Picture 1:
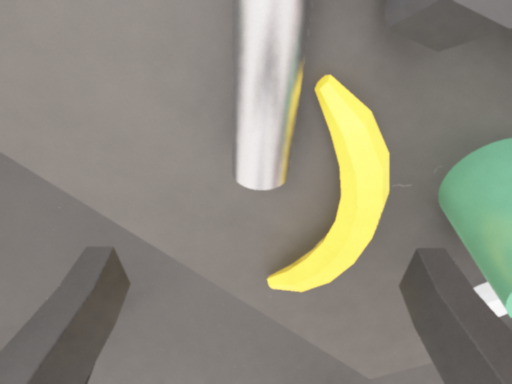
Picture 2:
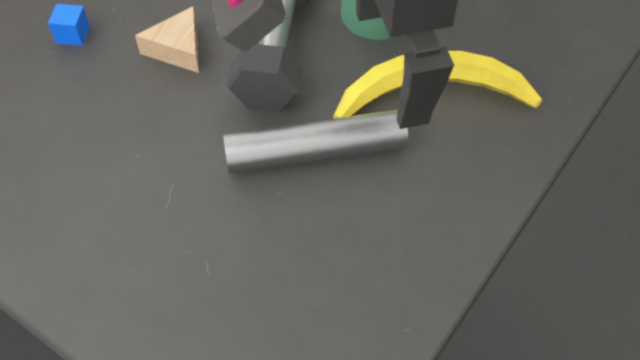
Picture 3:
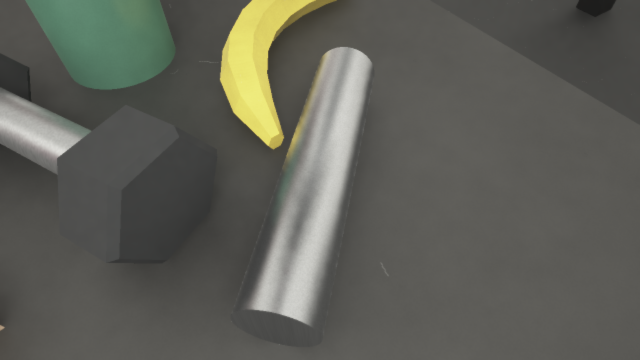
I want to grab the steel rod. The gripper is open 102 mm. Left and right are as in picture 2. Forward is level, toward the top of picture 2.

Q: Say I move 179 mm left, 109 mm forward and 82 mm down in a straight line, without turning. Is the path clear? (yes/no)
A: no
